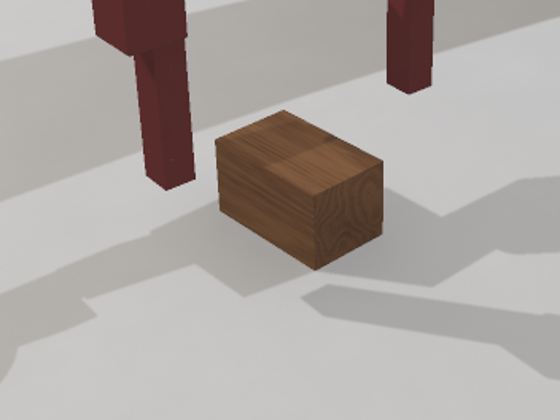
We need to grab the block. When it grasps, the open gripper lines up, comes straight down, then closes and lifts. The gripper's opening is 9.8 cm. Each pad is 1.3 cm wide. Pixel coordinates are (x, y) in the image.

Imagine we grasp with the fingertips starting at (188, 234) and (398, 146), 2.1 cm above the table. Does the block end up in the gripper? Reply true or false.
true
